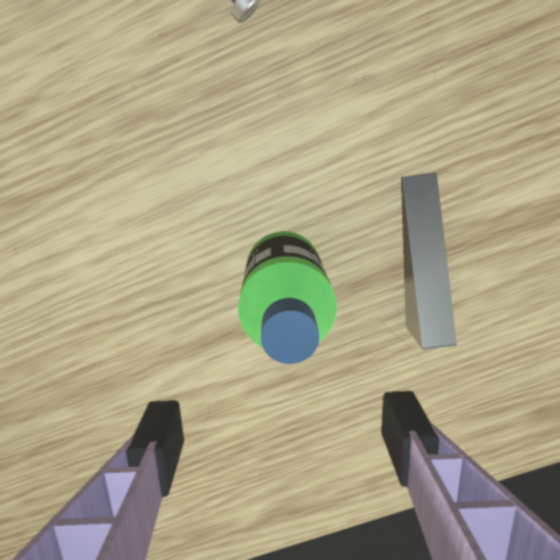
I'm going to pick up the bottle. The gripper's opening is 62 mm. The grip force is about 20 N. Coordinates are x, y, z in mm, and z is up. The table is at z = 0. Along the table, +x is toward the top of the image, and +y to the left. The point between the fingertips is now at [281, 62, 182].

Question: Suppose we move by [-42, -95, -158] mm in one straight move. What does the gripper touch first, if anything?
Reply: The bottle

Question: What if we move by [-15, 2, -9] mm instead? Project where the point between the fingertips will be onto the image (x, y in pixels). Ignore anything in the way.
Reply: [275, 436]

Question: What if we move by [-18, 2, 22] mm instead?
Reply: [275, 526]
